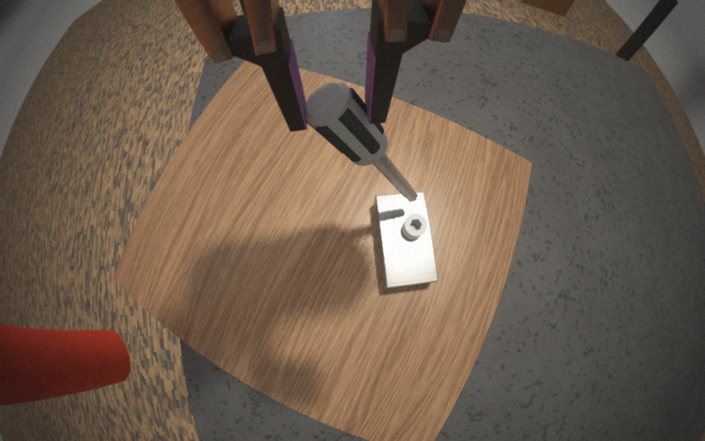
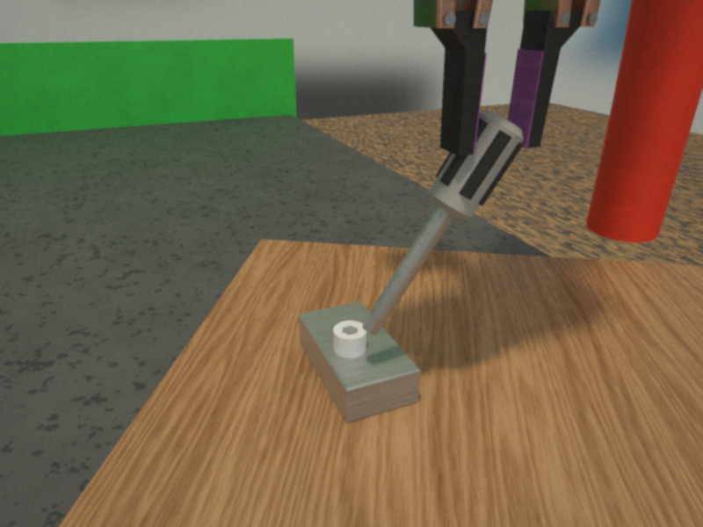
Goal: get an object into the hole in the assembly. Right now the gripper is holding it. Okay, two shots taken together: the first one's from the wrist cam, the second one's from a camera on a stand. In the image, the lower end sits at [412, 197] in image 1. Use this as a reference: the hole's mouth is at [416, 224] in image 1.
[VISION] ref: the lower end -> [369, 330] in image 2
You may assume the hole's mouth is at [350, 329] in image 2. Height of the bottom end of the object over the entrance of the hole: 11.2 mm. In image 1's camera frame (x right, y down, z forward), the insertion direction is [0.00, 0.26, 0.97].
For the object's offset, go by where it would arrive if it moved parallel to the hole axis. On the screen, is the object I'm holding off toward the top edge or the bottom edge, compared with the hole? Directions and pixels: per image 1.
top

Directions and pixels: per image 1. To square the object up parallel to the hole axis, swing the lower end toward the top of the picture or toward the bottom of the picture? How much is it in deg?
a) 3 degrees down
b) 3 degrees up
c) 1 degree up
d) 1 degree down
b

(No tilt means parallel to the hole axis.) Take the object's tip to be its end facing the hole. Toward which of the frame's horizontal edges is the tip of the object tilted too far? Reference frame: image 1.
Toward the bottom edge

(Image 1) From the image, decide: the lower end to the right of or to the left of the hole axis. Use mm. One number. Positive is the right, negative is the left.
-4

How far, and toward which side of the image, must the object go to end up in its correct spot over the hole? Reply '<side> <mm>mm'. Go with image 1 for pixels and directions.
right 4mm

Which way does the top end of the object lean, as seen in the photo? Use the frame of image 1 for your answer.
Left

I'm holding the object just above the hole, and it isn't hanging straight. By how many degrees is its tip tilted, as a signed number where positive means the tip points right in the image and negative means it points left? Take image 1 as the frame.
29°
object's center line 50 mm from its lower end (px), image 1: [387, 168]
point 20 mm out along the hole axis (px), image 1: [421, 217]
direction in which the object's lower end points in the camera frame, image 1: [0.49, 0.27, 0.83]
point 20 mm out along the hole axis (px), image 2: [350, 299]
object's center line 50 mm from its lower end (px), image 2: [420, 251]
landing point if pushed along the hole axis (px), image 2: [368, 347]
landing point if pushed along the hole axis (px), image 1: [409, 201]

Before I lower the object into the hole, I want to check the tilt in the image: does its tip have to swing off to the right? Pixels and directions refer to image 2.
Yes
